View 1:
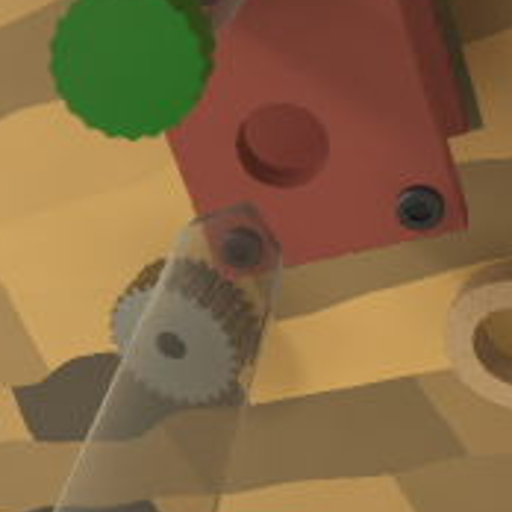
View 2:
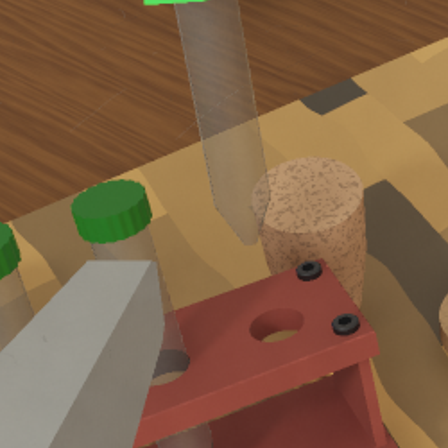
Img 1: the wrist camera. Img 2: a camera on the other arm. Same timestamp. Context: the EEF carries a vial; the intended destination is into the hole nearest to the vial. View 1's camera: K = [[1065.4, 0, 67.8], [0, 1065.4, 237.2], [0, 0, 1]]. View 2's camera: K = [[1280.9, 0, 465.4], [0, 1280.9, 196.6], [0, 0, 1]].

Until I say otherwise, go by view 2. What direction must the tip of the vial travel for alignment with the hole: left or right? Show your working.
Tip at (250, 242), hole at (276, 324)
Gap along the axis ≈ 25.6 mm
Pushed straight in, it lands at (272, 327)
Its miss has a component of 5.1 px left
Scale that way ≈ 4.1 px/mm
Offset = 5.1 / 4.1 = 1.2 mm
Answer: Right

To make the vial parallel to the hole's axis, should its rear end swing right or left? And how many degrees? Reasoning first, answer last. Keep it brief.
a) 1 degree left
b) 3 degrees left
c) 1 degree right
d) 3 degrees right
Tip at (250, 242)
50 mm back along its center line: (214, 49)
If it were straight, that would be at (201, 50)
The difference has a component of 13.1 px right
At about 4.69 px/mm, that's 13.1 / 4.69 = 2.8 mm
Its rear end leans asin(2.8 / 50) = 3° that way, so its tip points left
Answer: b

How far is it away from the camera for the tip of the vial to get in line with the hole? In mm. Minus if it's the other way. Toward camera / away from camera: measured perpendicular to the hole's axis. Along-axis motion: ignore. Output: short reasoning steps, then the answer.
View 2: tip at (250, 242), hole at (276, 324)
View 1: tip at (245, 212), hole at (281, 146)
Let g be the gap along the axis, d the offset away from view 2's camera, and s the offset to the right in view 2
s ≈ -1.3 mm
In view 2 it looks 20.5 mm out along the axis: 0.82 g + 0.58 d = 20.5
In view 1 it looks -1.3 mm across the axis (right is positive): 0.89 d + 0.47 s = -1.3
Solving: g = 25.5 mm, d = -0.8 mm
Answer: 0.8
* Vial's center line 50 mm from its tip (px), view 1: (149, 476)
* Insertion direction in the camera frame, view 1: [0.31, -0.45, 0.84]
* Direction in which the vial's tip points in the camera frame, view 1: [0.31, -0.50, 0.81]
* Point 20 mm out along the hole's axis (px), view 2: (260, 258)
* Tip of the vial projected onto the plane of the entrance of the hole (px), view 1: (274, 139)
